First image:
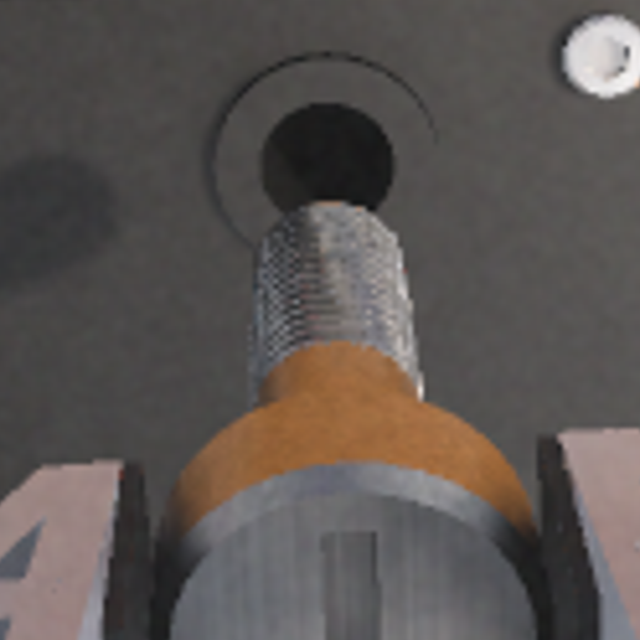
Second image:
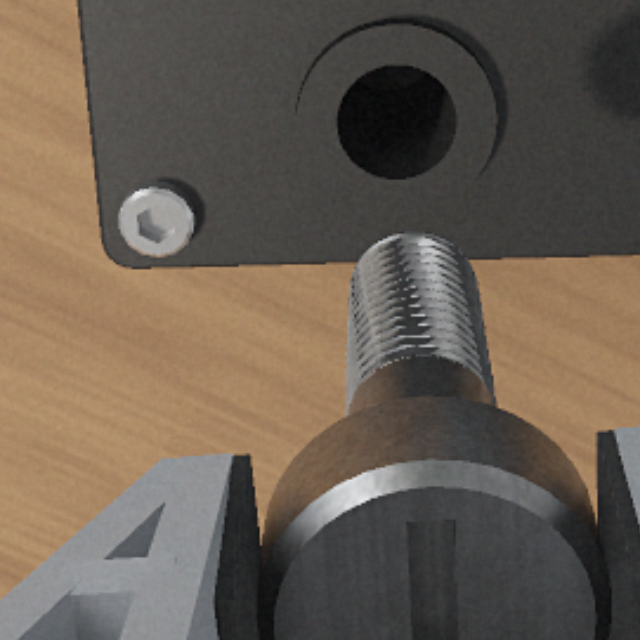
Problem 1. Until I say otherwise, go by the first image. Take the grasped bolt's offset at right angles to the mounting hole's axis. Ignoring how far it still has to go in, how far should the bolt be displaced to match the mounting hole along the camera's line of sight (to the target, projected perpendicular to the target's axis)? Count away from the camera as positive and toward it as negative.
+3 mm
